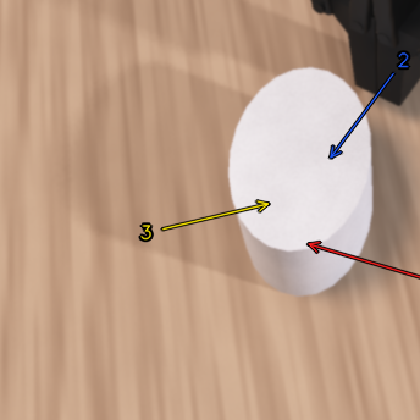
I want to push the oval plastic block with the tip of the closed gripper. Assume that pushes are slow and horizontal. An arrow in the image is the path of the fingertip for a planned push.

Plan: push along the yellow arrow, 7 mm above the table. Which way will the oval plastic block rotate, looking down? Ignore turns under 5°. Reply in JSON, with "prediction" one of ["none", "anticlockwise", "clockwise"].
{"prediction": "none"}
